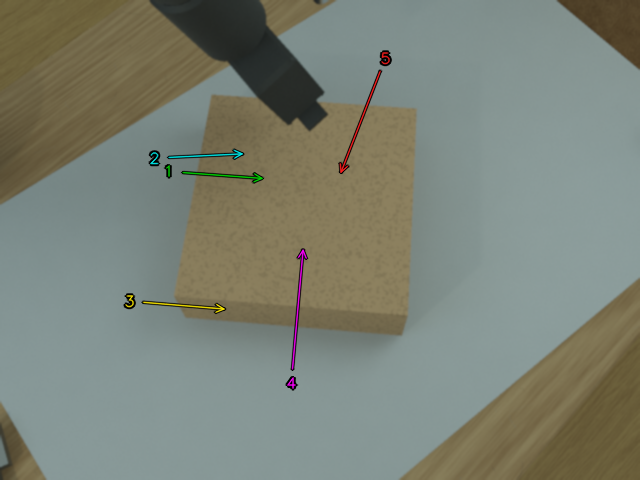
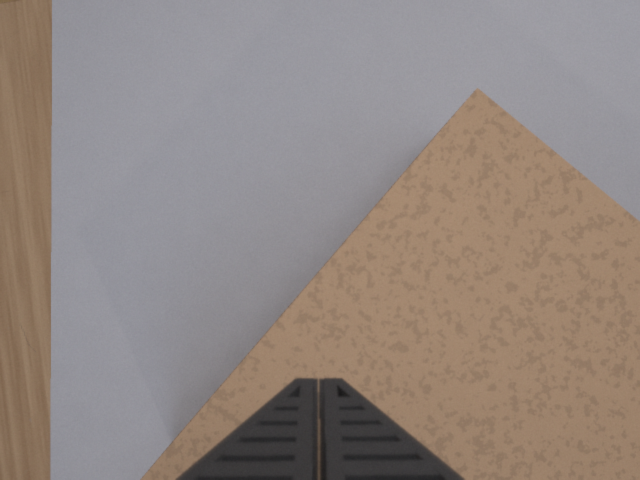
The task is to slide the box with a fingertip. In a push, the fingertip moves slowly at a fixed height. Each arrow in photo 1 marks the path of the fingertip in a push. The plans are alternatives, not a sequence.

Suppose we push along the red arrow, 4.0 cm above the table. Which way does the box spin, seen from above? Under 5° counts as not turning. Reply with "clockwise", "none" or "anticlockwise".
clockwise

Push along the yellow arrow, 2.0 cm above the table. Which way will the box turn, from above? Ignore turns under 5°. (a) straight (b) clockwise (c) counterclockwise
c
